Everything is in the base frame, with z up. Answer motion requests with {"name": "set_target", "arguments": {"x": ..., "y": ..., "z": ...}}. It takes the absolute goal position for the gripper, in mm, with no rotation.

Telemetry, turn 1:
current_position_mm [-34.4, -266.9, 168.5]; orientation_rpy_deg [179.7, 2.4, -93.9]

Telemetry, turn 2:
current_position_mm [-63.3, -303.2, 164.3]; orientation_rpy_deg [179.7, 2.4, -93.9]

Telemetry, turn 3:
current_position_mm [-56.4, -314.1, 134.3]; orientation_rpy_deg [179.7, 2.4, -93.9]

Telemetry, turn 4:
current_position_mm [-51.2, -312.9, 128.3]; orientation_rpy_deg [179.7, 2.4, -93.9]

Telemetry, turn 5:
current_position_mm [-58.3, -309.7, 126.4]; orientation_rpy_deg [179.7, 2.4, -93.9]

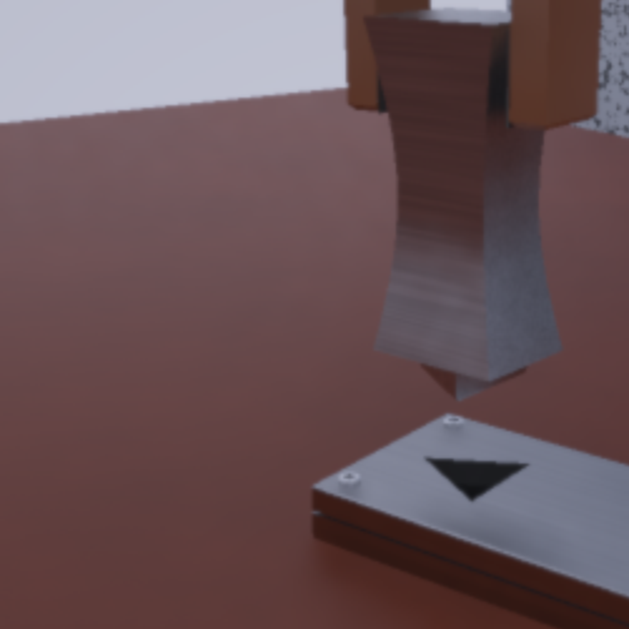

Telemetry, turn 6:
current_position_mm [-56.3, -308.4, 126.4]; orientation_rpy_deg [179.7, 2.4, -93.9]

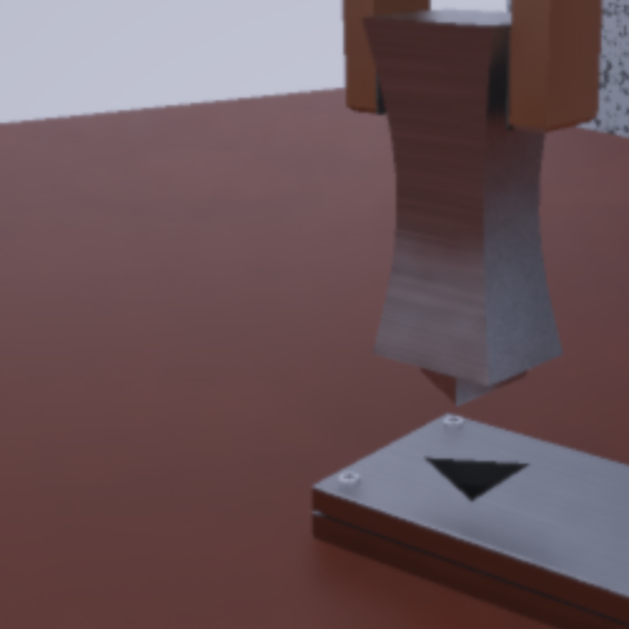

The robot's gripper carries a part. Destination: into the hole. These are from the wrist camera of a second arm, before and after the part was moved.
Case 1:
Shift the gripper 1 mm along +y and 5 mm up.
{"name": "set_target", "arguments": {"x": -56.3, "y": -307.4, "z": 131.4}}

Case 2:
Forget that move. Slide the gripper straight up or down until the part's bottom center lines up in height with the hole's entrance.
{"name": "set_target", "arguments": {"x": -56.3, "y": -308.4, "z": 106.0}}

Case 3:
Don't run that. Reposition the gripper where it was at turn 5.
{"name": "set_target", "arguments": {"x": -58.3, "y": -309.7, "z": 126.4}}
